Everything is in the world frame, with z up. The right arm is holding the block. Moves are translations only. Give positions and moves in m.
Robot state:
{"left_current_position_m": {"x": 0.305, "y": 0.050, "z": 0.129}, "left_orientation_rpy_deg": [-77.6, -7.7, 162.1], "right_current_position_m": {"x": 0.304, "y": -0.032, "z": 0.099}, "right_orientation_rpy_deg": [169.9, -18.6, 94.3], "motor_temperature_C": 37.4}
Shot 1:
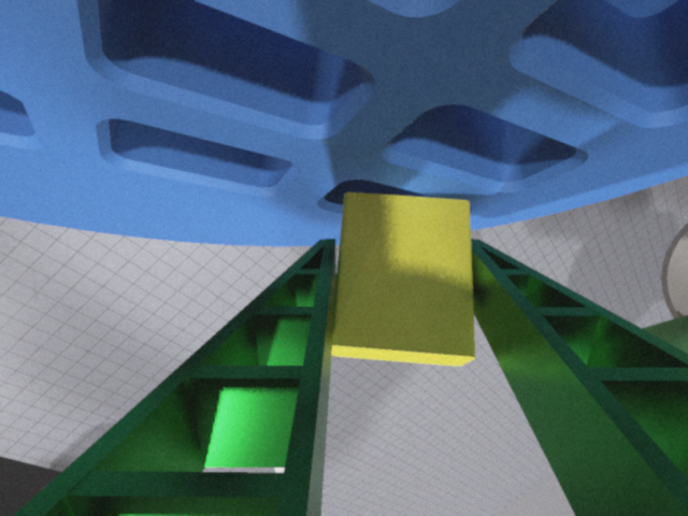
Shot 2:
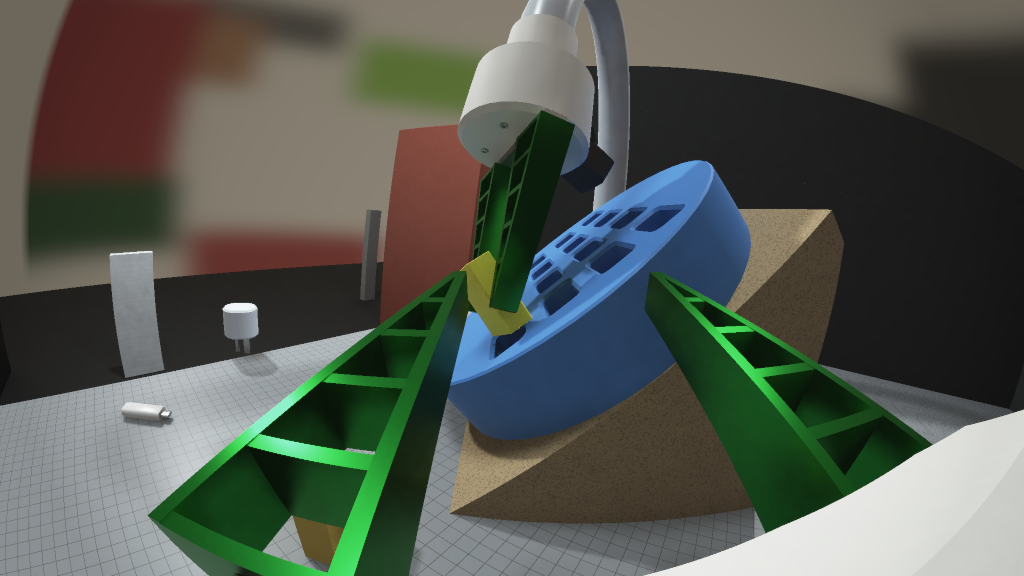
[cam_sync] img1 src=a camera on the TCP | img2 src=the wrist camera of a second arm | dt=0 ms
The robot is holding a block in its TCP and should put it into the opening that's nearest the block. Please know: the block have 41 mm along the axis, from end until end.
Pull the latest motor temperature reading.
37.4 C
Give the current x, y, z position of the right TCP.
{"x": 0.304, "y": -0.032, "z": 0.099}
